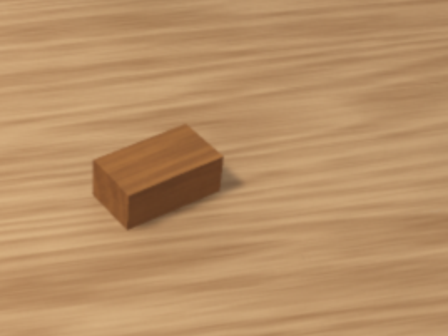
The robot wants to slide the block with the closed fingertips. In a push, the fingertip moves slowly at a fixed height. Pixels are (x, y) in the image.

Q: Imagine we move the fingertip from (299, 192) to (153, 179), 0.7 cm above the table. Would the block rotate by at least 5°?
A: Yes
